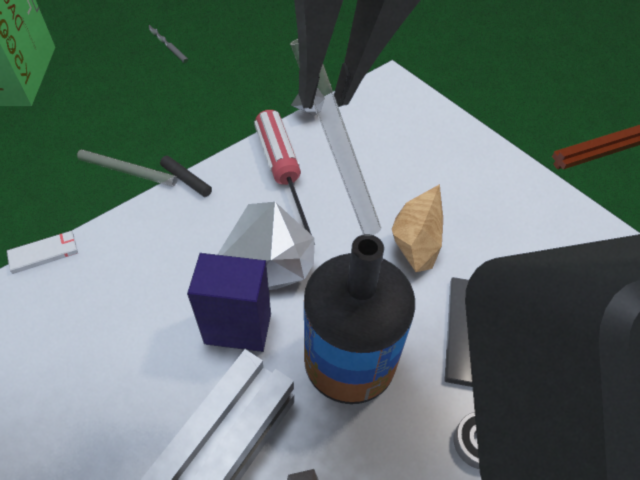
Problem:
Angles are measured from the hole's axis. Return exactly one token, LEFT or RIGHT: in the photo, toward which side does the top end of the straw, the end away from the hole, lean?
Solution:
LEFT
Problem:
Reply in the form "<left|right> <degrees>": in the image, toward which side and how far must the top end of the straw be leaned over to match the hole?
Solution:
right 25
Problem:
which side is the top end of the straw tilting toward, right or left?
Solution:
left
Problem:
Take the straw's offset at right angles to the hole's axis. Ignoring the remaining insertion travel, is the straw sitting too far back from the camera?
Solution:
No.
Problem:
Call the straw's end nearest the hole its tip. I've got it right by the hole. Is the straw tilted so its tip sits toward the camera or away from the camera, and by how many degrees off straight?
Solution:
Tip toward the camera, 19°
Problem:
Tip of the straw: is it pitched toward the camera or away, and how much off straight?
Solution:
Toward, 19°
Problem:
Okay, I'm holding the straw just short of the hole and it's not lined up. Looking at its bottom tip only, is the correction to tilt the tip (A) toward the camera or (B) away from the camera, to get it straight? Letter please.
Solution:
B
